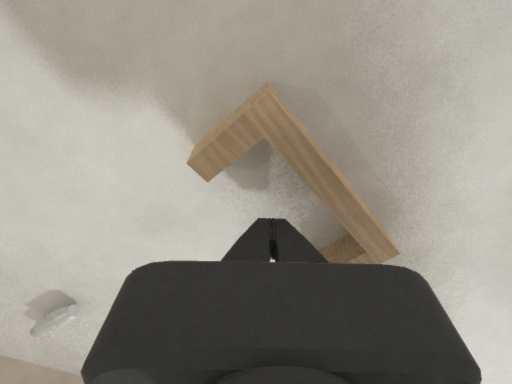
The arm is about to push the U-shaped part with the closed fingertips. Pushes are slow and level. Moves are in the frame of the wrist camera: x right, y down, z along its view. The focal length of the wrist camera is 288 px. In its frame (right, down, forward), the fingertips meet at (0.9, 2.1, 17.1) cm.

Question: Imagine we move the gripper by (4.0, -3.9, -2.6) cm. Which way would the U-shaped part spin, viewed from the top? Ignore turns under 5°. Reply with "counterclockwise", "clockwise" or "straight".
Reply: clockwise
